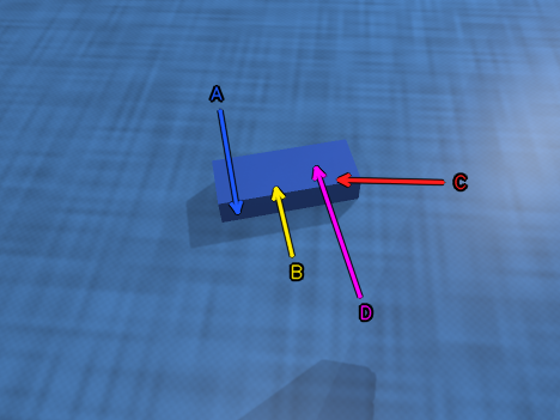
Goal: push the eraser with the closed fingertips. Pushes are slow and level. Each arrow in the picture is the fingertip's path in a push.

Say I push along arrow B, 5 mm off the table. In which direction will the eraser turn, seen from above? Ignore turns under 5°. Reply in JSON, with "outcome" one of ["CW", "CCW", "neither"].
{"outcome": "CW"}
